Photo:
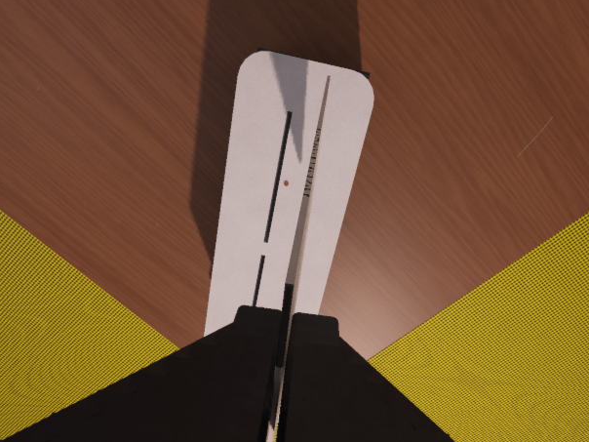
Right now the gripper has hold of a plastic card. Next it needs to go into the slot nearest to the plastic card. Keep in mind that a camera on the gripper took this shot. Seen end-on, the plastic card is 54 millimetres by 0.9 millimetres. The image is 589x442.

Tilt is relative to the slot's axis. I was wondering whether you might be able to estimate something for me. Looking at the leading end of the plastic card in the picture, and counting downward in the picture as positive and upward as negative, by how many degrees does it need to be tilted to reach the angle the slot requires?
+11°

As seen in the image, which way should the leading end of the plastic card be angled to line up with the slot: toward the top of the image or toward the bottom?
bottom

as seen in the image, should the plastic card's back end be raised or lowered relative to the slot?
it should be raised.

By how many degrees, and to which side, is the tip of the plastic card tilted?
3° to the right

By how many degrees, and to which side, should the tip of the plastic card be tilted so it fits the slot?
3° to the left

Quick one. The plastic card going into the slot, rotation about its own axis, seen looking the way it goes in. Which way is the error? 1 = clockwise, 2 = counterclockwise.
2

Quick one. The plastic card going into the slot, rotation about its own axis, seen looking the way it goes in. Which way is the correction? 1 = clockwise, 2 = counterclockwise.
1

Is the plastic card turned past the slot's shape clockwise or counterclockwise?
counterclockwise

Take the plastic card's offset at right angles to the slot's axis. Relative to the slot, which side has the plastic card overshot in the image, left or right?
Right

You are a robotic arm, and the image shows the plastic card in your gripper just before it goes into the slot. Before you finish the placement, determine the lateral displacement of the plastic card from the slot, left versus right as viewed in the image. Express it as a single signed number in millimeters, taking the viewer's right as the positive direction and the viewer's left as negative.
+16.0 mm

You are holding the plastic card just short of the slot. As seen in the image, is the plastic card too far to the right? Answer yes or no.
Yes

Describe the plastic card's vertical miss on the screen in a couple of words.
Too far up

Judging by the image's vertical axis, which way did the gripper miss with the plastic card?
Up
